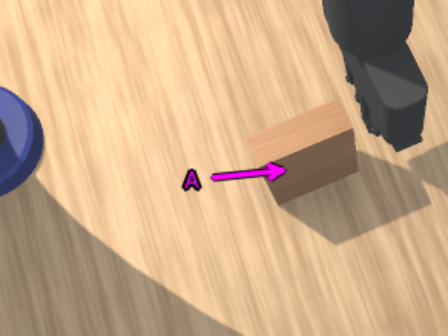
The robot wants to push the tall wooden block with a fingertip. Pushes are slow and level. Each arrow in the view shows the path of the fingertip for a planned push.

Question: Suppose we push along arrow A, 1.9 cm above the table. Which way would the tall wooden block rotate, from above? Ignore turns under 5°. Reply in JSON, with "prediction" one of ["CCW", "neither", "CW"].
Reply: {"prediction": "neither"}
